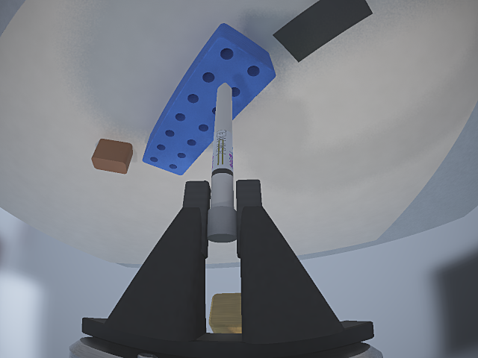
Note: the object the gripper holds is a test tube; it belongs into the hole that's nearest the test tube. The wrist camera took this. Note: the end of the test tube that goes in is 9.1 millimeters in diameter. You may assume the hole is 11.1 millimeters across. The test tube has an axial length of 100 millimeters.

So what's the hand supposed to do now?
It's lined up and straight, so slide it straight in.
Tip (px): x=224, y=84
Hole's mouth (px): x=226, y=54
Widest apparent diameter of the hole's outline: 13 px
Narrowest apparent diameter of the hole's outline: 12 px
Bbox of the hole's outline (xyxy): [220, 48, 233, 59]
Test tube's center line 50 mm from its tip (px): x=223, y=137
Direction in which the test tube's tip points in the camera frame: [-0.04, -0.83, 0.55]
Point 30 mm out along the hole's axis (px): x=225, y=69
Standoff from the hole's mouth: 50.4 mm
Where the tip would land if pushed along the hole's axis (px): x=226, y=54
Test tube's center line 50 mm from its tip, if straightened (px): x=222, y=137
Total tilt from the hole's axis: 1°
